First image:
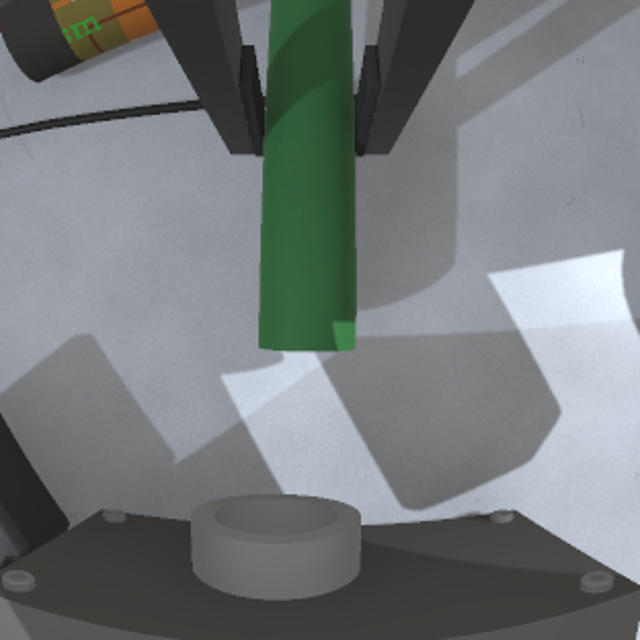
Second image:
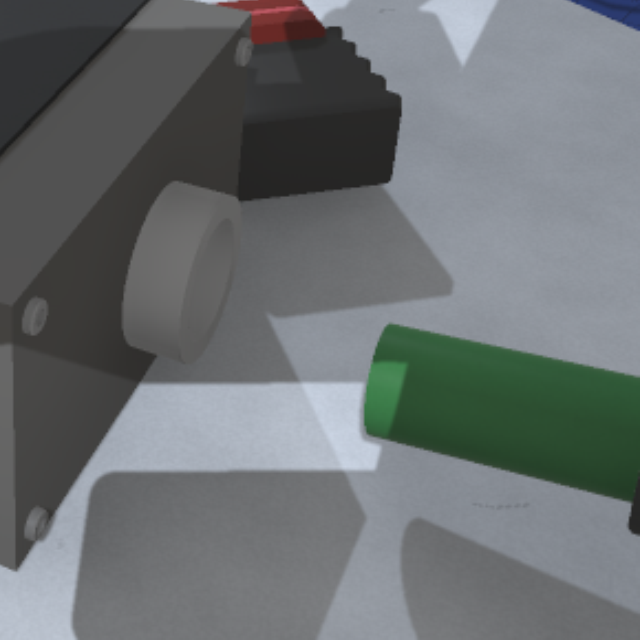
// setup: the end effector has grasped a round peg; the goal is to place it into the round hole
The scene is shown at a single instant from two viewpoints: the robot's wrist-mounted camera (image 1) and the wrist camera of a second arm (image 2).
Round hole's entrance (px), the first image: (275, 514)
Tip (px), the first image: (307, 348)
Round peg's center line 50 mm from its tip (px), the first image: (310, 97)
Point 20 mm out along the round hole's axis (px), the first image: (275, 407)
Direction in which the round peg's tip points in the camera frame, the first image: [-0.01, 0.98, -0.20]
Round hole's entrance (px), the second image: (211, 280)
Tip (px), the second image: (380, 379)
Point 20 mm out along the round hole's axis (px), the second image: (327, 314)
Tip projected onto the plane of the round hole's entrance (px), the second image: (198, 322)
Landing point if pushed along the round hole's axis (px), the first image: (307, 507)
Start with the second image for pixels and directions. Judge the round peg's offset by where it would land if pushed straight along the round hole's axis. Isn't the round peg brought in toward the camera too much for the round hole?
Yes
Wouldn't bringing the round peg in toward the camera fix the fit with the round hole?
No
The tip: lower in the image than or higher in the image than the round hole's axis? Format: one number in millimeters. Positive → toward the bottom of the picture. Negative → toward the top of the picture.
+8
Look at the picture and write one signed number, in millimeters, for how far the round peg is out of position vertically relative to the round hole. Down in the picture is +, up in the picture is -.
+8 mm
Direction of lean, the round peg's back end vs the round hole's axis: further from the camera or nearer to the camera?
Nearer
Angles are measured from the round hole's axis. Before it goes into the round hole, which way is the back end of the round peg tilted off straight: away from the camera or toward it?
The back end is tilted 4° toward the camera.
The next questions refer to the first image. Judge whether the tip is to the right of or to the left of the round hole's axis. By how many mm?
Right, 6 mm
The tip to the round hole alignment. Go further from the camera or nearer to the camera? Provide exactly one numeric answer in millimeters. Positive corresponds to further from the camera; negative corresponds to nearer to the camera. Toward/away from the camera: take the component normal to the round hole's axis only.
-5
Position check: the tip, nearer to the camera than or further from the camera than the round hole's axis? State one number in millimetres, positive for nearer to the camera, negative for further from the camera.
-5
